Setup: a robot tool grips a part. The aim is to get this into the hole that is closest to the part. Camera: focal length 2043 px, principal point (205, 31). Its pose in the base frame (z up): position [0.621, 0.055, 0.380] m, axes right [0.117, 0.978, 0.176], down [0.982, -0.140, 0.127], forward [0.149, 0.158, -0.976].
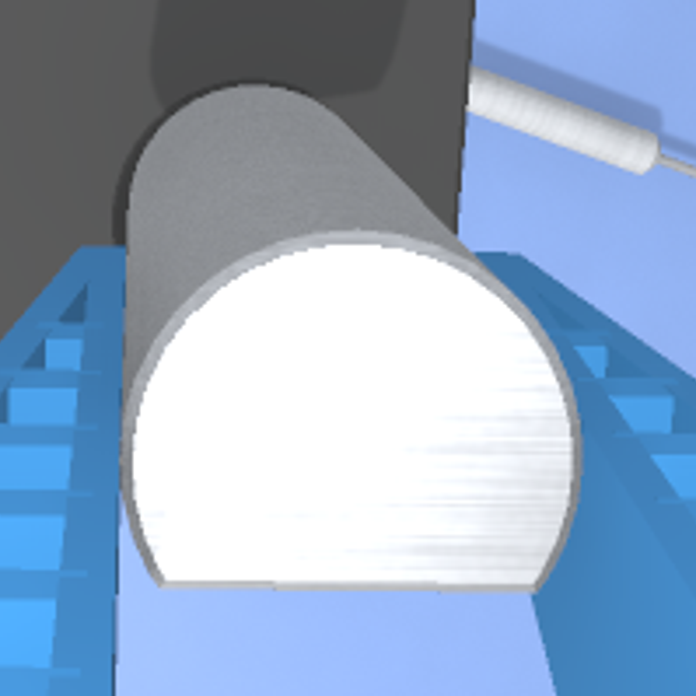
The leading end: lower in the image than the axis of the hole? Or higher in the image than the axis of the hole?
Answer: Higher
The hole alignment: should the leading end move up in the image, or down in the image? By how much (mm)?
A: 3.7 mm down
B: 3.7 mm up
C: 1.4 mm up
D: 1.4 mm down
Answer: A
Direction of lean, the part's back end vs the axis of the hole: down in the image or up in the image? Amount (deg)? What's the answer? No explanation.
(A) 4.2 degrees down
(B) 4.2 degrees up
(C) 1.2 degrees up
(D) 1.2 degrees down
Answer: B
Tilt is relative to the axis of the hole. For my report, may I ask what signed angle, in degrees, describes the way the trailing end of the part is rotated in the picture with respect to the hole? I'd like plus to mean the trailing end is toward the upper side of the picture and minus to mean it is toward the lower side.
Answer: +4.2°
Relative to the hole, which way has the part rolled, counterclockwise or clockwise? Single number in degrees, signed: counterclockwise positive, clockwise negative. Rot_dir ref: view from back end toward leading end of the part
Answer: 2.1
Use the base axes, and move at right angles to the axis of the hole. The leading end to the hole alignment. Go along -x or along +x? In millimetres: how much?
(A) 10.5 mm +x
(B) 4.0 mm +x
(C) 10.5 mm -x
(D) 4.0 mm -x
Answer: B
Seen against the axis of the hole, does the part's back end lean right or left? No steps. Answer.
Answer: Left
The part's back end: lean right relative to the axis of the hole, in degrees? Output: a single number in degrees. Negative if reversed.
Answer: -8.2
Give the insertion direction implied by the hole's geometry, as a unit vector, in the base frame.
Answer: [0.00, 0.00, -1.00]
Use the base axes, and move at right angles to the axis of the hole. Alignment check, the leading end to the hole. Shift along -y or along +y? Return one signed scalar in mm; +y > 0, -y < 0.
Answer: 1.8
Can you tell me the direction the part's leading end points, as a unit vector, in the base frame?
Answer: [0.09, 0.13, -0.99]
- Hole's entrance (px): (248, 215)
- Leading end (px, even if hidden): (253, 209)
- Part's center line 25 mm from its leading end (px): (268, 248)
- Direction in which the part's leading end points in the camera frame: [-0.03, -0.06, 1.00]
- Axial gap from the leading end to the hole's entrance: 13.7 mm
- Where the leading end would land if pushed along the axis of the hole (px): (229, 183)
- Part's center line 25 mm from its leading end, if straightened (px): (307, 266)
